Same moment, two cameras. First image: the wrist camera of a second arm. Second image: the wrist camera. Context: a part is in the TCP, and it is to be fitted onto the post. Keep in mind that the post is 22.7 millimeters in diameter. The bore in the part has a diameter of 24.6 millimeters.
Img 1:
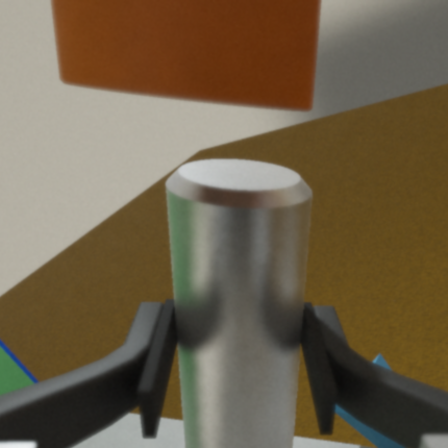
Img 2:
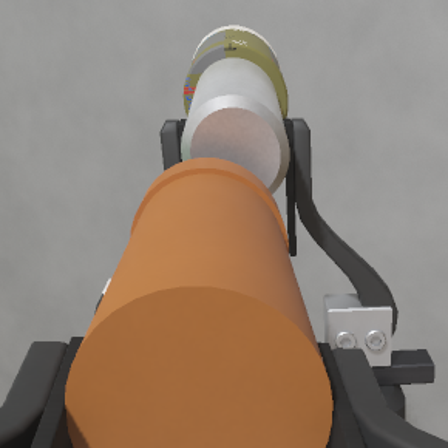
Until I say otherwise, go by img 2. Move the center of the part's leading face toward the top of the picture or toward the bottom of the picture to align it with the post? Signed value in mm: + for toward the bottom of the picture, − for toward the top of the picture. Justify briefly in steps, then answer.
Leading end at [211, 233], post at [235, 155]
Gap along the axis ≈ 11.6 mm
Pushed straight on, it lands at [213, 216]
Its miss has a component of 60.4 px toward the bottom of the picture
Scale that way ≈ 4.82 px/mm
Offset = 60.4 / 4.82 = 12.5 mm
Answer: -12.5
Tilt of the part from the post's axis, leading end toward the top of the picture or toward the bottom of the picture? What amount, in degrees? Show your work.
Leading end at [211, 233]
50 mm back along its center line: [208, 303]
If it were straight, that would be at [202, 334]
The difference has a component of 29.8 px toward the top of the picture
At about 6.23 px/mm, that's 29.8 / 6.23 = 4.8 mm
Its rear end leans asin(4.8 / 50) = 6° that way, so its leading end points toward the bottom of the picture
Answer: down, 6 degrees
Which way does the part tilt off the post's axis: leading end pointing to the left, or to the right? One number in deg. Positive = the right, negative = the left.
-2
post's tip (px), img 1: [240, 173]
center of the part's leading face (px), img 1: [193, 97]
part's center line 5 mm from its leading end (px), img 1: [192, 49]
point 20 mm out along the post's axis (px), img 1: [241, 19]
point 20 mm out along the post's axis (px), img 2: [235, 179]
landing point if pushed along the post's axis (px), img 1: [197, 193]
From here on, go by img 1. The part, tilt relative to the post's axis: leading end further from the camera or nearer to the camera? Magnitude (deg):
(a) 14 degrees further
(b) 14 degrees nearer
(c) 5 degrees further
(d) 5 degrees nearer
d
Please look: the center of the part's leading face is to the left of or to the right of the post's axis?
left
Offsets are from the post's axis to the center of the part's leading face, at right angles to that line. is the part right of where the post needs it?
no
